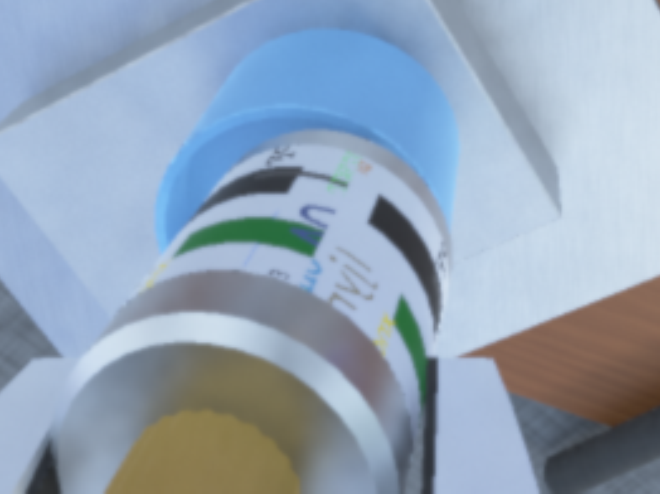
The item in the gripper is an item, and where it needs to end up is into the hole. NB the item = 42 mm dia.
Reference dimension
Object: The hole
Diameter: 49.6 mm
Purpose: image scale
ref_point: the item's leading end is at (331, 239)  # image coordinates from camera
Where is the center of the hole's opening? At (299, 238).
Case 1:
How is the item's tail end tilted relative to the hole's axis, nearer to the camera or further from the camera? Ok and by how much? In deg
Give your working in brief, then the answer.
If it were straight, the item would be seen about 41° from end-on
It's seen about 37° from end-on
Its tail end leans 41 - 37 = 4° nearer to the camera, so its leading end points further from the camera
=> 4° nearer
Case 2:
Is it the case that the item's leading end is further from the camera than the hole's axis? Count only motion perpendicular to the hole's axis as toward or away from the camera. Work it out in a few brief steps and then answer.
Leading end at (331, 239), hole at (299, 238)
Gap along the axis ≈ 6.9 mm
Pushed straight in, it lands at (340, 213)
Its miss has a component of 37.2 px nearer to the camera
Scale that way ≈ 4.68 px/mm
Offset = 37.2 / 4.68 = 7.9 mm
=> no
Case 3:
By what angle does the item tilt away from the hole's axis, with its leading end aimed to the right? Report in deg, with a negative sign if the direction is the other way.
5
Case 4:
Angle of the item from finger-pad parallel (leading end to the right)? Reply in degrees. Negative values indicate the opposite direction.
7
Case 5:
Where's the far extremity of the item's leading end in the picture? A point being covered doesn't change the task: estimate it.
(299, 329)
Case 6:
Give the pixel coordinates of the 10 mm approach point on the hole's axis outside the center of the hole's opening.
(284, 279)
